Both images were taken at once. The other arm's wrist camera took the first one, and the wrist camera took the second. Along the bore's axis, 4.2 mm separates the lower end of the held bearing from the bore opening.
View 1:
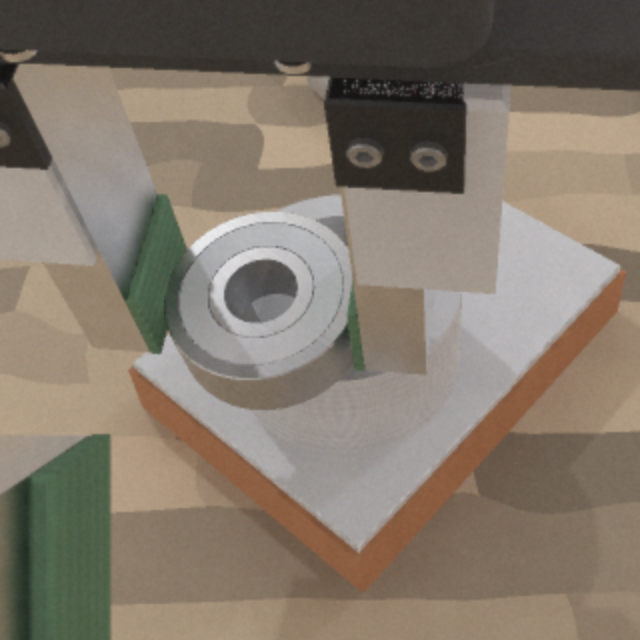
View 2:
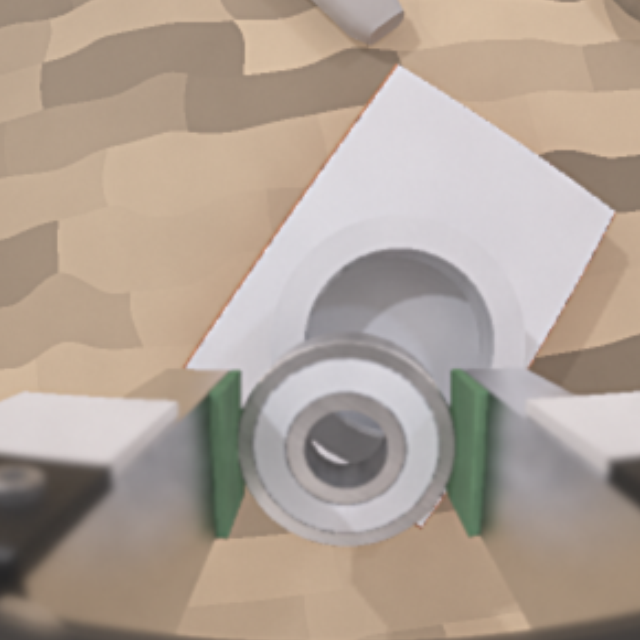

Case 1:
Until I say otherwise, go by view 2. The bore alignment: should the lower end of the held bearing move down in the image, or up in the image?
Up
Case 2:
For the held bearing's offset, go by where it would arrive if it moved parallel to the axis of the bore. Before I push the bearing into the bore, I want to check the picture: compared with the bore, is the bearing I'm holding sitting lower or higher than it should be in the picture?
lower
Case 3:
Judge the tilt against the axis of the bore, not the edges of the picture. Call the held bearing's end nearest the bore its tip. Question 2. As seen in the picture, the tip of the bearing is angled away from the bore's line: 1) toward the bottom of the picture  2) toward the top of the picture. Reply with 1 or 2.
2
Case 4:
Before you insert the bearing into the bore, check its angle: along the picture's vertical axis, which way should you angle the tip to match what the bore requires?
Down
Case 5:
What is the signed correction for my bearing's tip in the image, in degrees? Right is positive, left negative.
-2.6°
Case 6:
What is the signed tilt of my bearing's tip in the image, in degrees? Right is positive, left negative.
2.6°
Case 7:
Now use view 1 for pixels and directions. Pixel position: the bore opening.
x=340, y=280
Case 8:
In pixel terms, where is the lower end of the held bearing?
x=273, y=324
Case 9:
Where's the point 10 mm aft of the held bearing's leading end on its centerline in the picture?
x=263, y=297
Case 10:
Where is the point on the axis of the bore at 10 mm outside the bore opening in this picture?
x=336, y=247
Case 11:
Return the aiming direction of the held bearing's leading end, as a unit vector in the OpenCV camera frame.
[0.11, 0.56, 0.82]
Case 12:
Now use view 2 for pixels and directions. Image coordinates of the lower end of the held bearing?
x=347, y=428
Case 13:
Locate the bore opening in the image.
x=401, y=343
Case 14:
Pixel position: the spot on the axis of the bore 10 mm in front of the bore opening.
x=408, y=343
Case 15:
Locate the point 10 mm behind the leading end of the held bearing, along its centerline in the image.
x=346, y=445
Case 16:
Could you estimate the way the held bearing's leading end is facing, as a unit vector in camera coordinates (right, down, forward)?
[0.05, -0.01, 1.00]
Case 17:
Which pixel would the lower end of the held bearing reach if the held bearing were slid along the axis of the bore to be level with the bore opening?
x=346, y=425
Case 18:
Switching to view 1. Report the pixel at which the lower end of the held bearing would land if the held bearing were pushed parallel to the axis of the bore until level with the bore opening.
x=275, y=337
